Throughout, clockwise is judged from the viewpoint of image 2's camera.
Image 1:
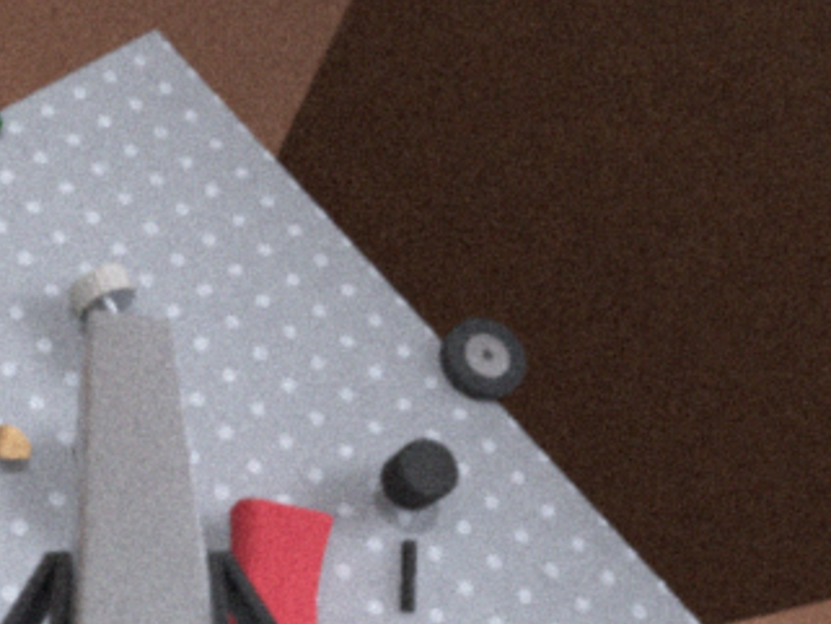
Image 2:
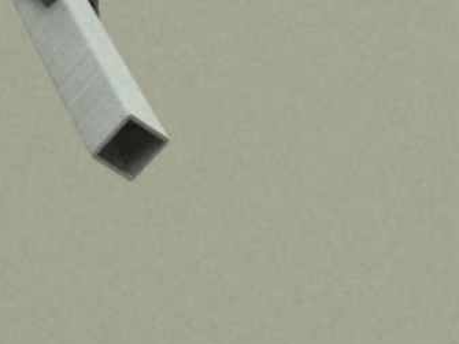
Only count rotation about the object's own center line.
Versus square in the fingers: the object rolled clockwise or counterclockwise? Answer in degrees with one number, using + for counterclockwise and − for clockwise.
9
